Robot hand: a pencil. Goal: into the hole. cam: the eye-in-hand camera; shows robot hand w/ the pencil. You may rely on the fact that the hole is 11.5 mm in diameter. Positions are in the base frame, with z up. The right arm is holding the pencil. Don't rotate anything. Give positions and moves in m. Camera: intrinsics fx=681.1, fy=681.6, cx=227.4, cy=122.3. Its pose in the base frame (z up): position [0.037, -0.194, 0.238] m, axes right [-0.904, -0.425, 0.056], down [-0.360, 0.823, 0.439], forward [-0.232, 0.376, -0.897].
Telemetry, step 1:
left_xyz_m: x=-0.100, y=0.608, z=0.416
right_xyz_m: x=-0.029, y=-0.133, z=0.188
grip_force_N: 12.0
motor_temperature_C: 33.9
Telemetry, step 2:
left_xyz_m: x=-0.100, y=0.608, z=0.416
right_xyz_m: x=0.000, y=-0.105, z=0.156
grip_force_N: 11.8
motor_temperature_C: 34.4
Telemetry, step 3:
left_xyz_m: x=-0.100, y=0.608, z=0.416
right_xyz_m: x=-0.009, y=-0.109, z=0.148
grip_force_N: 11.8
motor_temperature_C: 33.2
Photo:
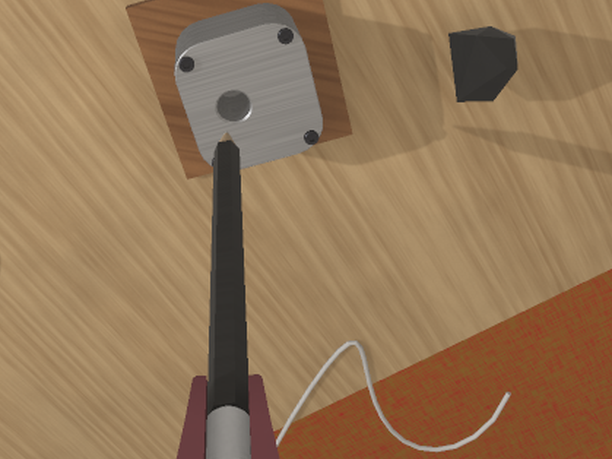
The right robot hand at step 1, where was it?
x=-0.029, y=-0.133, z=0.188
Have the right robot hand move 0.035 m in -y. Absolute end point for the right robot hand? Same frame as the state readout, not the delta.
x=-0.009, y=-0.144, z=0.148
